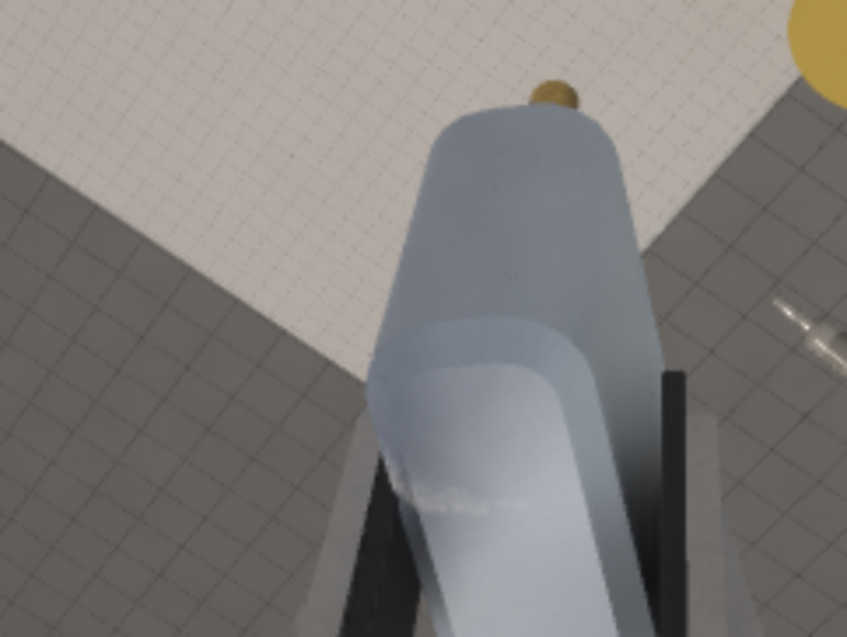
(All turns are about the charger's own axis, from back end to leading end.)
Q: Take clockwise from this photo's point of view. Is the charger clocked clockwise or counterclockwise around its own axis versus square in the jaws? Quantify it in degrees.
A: 10° counterclockwise
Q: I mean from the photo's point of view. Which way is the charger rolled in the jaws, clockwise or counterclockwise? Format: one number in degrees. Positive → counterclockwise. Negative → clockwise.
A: +10
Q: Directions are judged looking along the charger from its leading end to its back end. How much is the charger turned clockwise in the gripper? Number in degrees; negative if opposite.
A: +10
